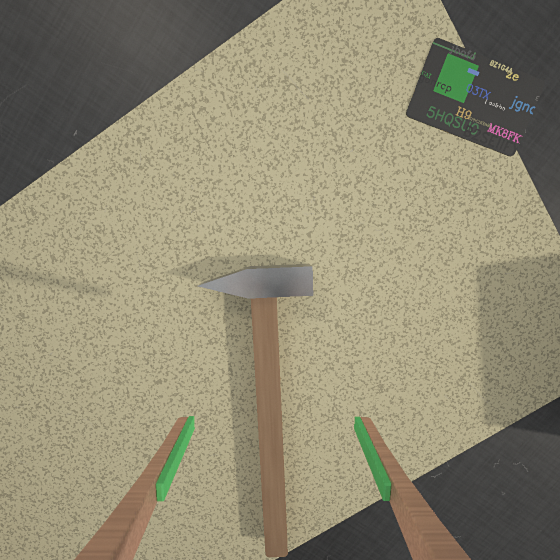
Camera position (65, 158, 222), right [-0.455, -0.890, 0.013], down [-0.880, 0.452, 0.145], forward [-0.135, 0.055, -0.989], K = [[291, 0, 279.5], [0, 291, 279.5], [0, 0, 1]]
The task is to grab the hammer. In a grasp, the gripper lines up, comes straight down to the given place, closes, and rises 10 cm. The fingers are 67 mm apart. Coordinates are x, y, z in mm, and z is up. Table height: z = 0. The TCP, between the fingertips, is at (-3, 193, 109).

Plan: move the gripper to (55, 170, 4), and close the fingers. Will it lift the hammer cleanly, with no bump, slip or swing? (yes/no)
no
